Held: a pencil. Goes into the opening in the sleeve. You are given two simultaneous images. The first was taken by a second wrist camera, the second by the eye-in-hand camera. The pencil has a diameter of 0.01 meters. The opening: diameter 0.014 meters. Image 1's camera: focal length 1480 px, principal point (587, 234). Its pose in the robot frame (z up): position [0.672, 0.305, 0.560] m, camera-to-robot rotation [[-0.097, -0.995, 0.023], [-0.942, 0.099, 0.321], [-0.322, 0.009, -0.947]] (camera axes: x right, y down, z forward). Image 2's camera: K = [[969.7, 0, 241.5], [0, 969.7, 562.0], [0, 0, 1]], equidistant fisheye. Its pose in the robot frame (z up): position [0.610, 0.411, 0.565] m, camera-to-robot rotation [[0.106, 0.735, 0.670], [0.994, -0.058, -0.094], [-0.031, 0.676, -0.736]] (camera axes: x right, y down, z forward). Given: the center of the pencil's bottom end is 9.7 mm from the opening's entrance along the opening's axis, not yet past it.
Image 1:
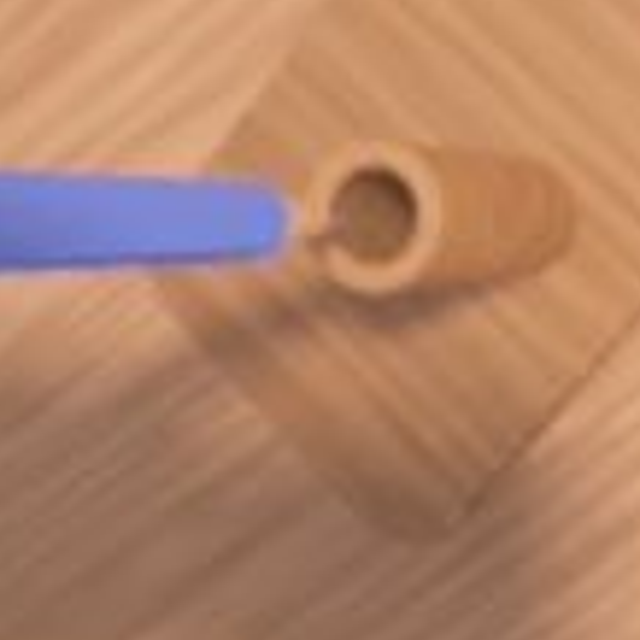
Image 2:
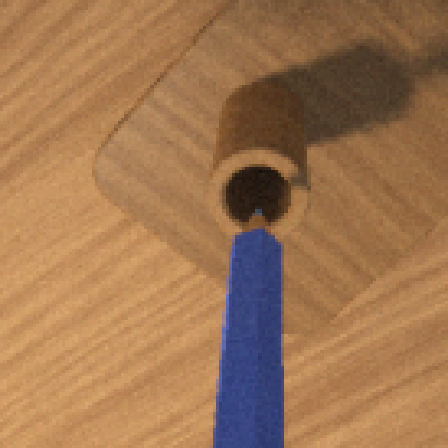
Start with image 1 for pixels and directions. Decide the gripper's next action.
It's lined up and straight, so push it straight in.

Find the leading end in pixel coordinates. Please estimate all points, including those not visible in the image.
(336, 221)

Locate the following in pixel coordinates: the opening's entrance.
(370, 215)

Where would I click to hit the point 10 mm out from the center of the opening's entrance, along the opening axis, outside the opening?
(335, 215)

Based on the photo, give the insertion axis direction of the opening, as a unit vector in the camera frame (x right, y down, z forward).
[0.32, -0.01, 0.95]

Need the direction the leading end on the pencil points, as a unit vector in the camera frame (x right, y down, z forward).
[0.32, -0.01, 0.95]

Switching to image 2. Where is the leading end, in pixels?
(257, 211)

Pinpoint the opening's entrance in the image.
(258, 197)

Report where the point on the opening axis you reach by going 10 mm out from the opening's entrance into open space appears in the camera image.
(257, 215)

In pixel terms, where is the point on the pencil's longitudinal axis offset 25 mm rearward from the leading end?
(255, 262)

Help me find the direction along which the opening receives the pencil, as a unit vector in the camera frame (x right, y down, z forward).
[0.03, -0.68, 0.74]

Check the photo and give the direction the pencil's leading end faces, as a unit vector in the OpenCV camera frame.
[0.03, -0.68, 0.74]

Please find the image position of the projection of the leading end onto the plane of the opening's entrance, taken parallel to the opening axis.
(258, 194)

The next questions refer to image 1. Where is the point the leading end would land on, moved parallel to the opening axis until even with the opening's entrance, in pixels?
(369, 221)
